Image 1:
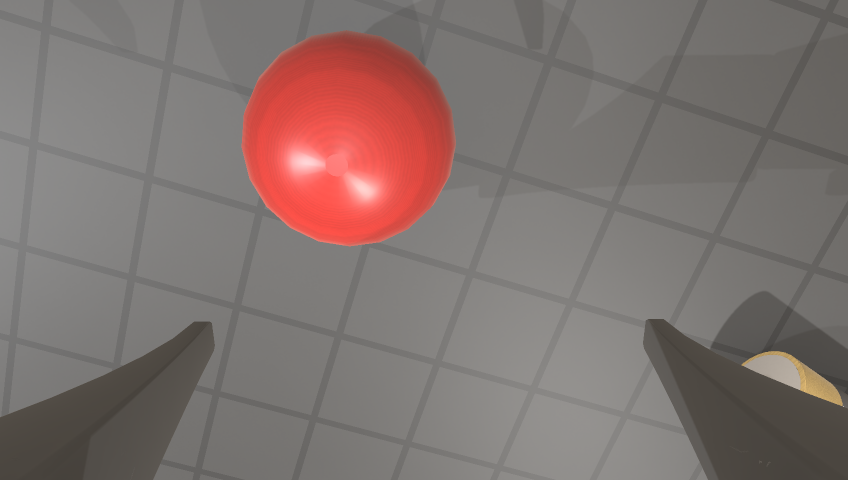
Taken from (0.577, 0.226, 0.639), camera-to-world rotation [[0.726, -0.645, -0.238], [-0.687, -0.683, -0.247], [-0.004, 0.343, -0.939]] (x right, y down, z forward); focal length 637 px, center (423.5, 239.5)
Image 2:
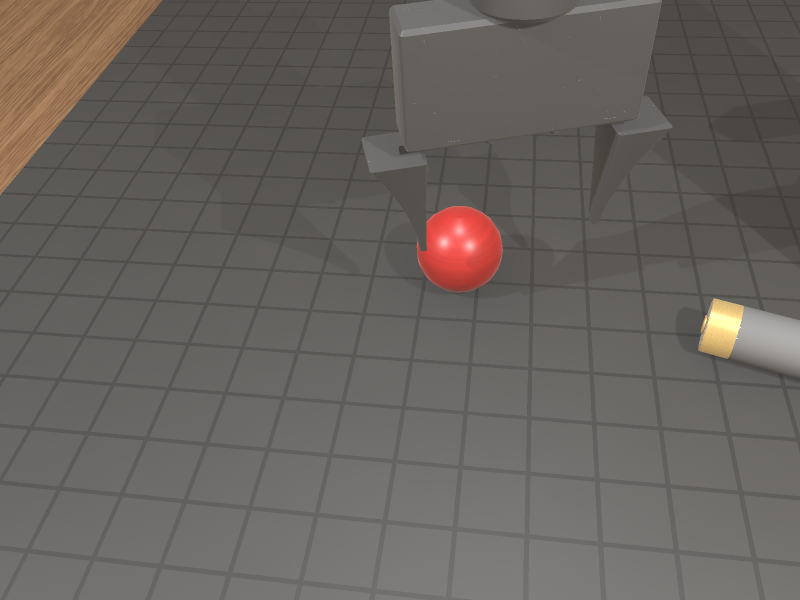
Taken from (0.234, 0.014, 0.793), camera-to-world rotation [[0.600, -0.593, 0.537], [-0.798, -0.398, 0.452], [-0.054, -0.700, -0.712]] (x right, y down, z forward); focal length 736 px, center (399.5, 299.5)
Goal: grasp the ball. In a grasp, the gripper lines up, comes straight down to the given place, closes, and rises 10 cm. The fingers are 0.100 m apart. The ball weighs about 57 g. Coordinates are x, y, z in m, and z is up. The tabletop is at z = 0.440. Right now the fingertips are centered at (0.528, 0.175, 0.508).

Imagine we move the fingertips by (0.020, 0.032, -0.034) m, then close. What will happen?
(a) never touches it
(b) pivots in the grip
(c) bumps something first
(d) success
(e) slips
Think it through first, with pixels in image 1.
Open fingertips: (210, 146) and (591, 143)
Their height above the table: 0.034 m
Way in: clear.
The fingers overlap it by 0.023 m from their tips.
Width at the pads: 0.055 m
Once gripped, the pads press on it about 10° from head-on.
Weight: about 57 g
Center of mass: (350, 140), 0.000 m horizontally from the middle of where it's gripped
The pads can hold that.
Answer: d

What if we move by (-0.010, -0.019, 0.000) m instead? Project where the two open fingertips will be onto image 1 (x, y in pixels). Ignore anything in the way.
(245, 408) and (656, 406)

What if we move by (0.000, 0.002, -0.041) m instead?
(252, 263) and (596, 261)
